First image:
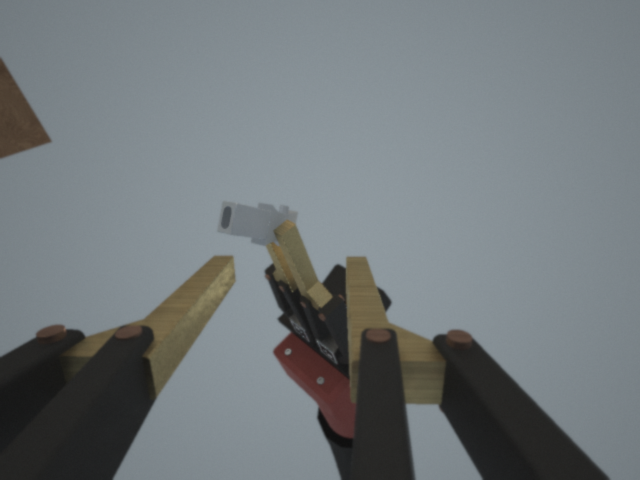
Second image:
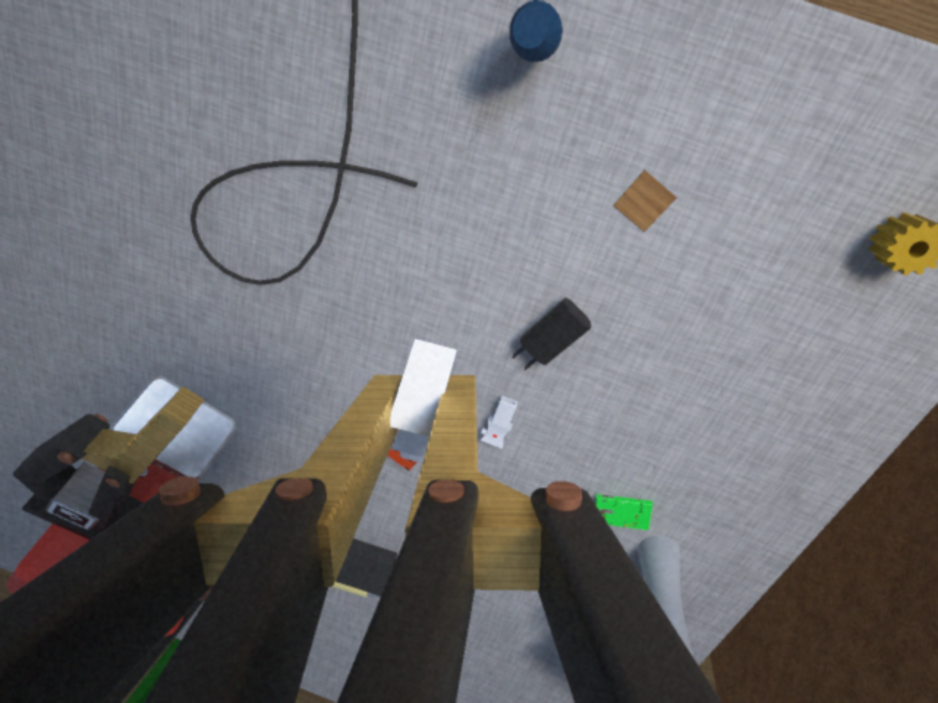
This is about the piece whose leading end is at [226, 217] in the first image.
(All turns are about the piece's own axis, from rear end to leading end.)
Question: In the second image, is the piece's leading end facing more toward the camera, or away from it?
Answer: Away
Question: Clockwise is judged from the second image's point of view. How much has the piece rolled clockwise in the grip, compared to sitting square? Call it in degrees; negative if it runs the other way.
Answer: 13
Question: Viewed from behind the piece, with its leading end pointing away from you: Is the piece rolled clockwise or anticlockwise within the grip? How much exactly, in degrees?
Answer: 13° clockwise
